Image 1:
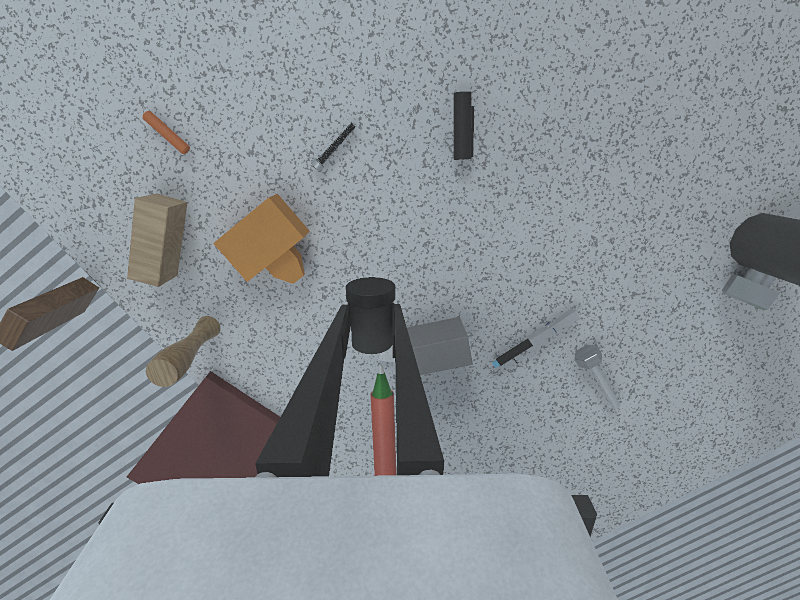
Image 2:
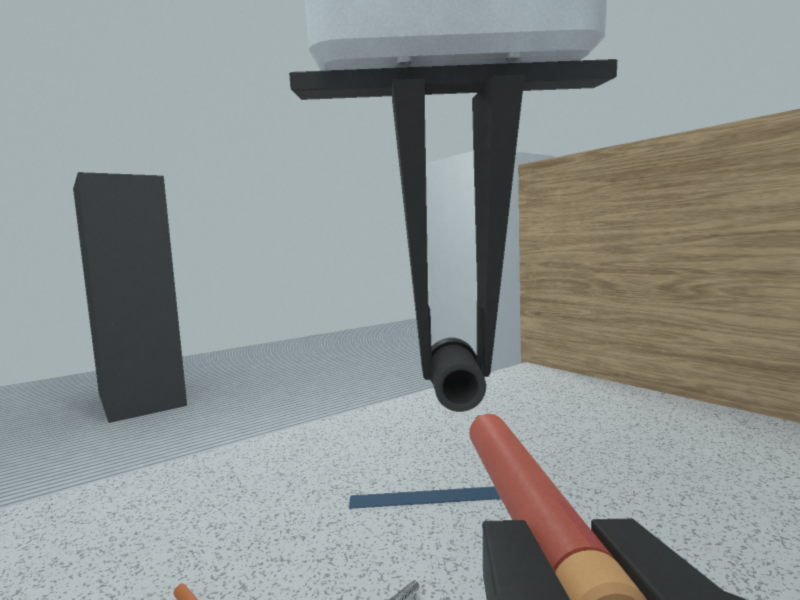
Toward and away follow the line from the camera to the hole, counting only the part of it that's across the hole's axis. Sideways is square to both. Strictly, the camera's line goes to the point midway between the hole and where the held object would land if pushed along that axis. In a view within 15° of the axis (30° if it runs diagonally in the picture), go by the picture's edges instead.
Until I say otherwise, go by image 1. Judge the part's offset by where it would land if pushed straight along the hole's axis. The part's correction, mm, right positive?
-3.9 mm

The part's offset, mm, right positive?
3.9 mm

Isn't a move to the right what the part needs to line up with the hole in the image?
No

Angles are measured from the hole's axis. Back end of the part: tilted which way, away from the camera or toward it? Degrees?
Toward the camera, 7.4°

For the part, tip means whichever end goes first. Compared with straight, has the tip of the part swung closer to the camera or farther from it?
farther

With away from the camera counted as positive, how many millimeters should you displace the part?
-4.6 mm
